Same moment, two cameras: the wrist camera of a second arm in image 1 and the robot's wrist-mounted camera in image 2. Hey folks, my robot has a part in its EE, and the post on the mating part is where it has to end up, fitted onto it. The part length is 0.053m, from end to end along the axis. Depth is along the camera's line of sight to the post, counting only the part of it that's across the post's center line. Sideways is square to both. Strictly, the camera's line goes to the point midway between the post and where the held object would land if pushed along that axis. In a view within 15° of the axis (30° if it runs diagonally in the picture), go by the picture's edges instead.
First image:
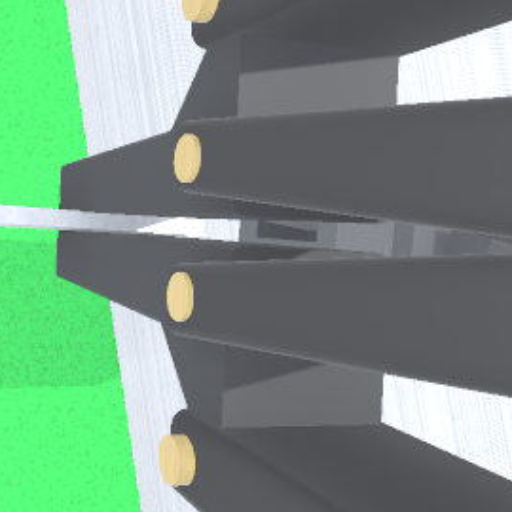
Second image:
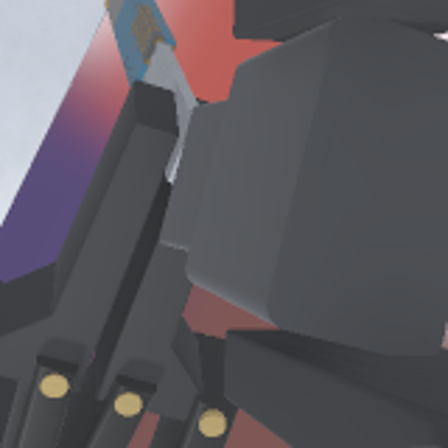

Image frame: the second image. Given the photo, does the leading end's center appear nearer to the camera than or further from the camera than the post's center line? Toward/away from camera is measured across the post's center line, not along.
nearer

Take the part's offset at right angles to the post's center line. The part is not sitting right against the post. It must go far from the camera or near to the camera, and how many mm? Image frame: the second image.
Far from the camera, by 3.1 mm.

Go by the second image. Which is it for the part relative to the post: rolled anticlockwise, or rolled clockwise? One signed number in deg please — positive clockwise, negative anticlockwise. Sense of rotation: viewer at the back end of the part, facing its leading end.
-3

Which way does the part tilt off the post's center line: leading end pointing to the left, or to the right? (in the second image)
left

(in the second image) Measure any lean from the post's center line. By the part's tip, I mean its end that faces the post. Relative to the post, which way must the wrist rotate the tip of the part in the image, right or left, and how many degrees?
Right, 15 degrees

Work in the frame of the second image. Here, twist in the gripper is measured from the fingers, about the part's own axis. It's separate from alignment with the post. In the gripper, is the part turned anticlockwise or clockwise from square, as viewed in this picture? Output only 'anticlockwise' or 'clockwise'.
clockwise

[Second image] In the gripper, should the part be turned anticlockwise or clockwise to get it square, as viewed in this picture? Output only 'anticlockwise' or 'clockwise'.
anticlockwise

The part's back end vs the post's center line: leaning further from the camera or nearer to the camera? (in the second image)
nearer

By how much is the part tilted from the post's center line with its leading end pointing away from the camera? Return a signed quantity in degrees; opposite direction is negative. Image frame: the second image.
13

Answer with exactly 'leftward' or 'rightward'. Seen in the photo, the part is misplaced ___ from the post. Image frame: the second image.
rightward

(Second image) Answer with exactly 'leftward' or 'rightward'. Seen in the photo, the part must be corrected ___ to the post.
leftward
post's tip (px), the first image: (182, 228)
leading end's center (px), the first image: (286, 230)
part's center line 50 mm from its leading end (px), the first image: (395, 252)
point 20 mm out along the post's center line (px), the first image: (281, 234)
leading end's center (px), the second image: (212, 183)
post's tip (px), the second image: (187, 153)
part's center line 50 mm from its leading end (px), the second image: (375, 187)
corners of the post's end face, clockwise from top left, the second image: (193, 119), (208, 124), (182, 186), (167, 181)
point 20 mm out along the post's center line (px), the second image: (205, 197)
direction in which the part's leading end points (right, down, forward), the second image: [-0.29, 0.01, 0.96]
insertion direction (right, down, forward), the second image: [-0.13, -0.31, 0.94]
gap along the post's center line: 24.2 mm
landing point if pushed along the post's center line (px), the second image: (190, 131)
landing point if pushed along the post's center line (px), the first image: (170, 222)
